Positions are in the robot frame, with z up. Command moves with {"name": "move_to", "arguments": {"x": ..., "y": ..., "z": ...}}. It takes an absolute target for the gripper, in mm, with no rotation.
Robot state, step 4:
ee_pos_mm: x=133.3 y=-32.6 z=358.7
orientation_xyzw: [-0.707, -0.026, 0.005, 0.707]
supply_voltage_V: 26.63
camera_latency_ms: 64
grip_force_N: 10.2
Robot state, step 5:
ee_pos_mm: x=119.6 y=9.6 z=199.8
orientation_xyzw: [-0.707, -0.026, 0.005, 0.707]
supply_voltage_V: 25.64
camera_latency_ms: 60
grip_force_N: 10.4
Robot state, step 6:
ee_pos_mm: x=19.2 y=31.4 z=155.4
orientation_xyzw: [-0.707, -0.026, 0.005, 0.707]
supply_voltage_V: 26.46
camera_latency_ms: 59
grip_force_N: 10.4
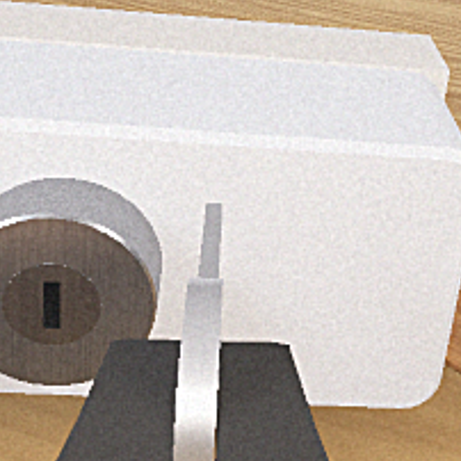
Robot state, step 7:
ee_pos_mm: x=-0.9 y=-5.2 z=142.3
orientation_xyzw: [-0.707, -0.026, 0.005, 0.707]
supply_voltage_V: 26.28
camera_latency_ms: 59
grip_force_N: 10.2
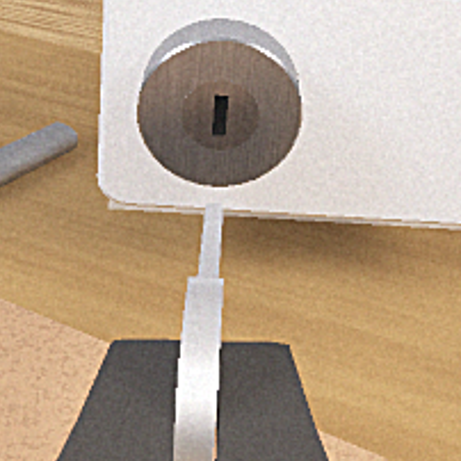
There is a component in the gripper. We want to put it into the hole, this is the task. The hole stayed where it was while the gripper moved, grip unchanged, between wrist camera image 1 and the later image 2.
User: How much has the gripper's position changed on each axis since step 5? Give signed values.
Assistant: x=-120.5 y=-14.8 z=-57.5
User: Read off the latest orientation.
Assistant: [-0.707, -0.026, 0.005, 0.707]
